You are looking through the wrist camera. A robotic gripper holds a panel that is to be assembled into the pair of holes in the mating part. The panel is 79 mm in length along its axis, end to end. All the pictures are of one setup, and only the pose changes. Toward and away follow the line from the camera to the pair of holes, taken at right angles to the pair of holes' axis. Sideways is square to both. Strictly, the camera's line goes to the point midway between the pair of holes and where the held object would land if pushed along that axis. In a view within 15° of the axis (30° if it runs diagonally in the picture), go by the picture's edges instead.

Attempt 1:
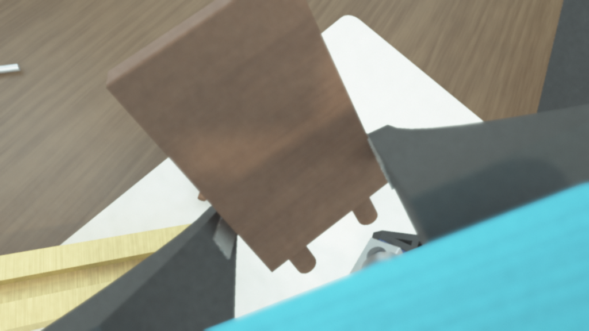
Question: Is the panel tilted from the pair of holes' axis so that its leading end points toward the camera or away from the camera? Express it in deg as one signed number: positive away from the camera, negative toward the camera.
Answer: -3
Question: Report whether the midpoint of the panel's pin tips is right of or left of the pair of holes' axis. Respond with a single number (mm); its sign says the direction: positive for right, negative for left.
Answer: 2.1

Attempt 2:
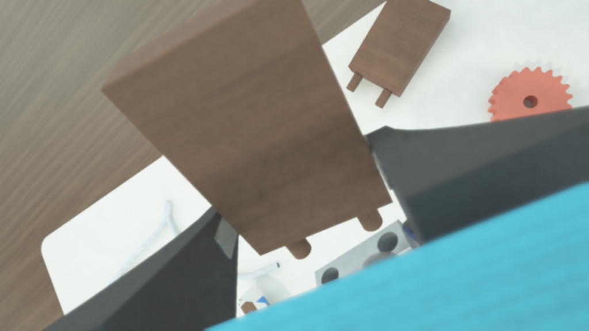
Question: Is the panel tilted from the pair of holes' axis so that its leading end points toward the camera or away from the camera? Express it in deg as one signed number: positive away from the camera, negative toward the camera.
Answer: 11
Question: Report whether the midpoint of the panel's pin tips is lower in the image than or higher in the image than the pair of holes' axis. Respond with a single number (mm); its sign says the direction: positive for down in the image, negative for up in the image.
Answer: -1.7

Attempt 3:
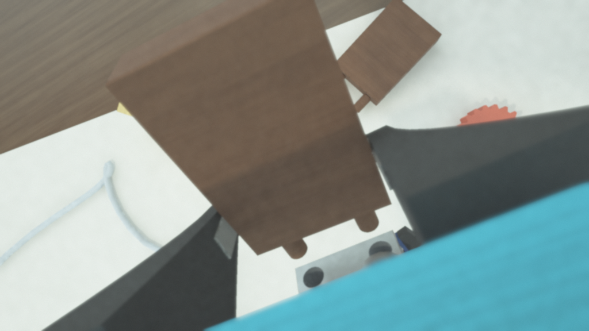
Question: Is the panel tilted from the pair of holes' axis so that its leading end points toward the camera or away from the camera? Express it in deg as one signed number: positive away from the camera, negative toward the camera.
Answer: 2

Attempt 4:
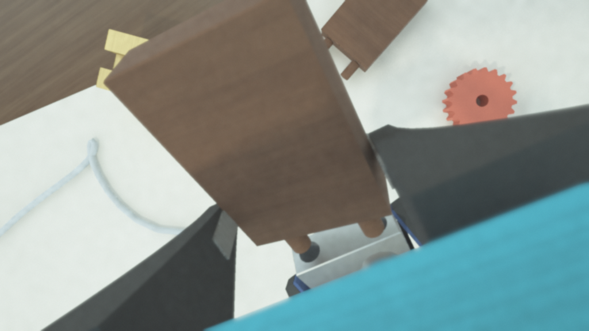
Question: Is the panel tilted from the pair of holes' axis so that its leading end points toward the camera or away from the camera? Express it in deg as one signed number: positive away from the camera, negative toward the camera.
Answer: -5

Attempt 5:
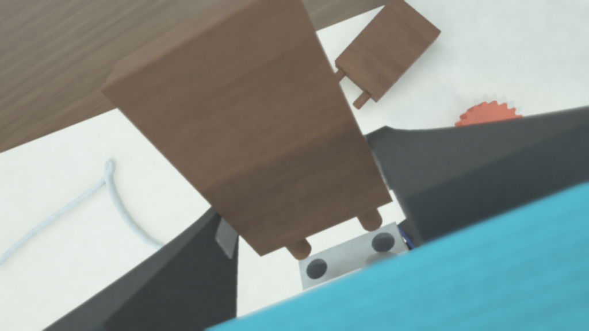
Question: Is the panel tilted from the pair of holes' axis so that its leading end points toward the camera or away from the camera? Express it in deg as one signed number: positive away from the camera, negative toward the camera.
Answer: 0
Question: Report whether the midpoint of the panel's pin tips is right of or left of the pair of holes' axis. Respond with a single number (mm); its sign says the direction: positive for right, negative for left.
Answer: 0.0

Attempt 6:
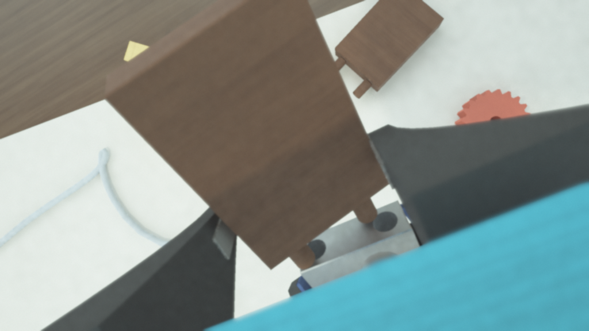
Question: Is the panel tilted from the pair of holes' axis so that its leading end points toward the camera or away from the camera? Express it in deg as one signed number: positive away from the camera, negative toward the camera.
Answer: 0
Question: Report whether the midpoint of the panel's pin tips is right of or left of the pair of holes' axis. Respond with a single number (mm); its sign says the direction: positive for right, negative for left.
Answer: -3.8

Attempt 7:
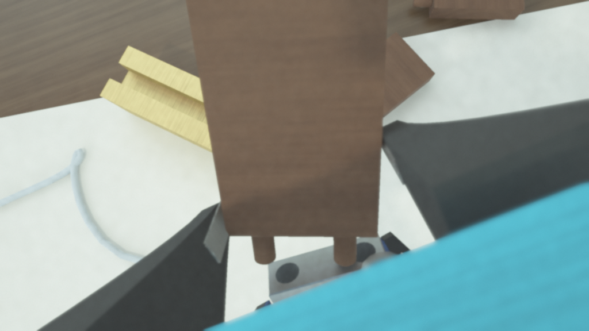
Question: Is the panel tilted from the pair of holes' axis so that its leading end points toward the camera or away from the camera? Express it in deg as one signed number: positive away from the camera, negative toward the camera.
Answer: -6
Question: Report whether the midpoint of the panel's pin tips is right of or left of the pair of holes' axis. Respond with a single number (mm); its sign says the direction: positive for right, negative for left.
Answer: -5.5

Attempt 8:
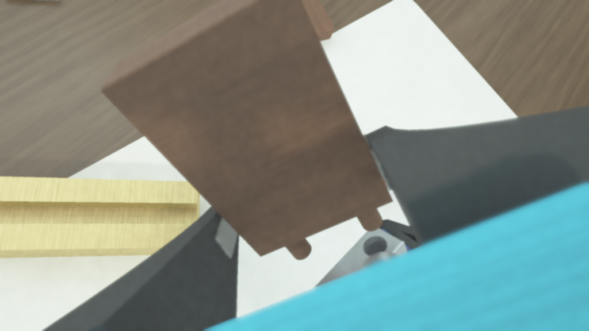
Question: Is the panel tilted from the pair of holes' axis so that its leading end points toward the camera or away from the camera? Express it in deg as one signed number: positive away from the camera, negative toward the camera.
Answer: 2
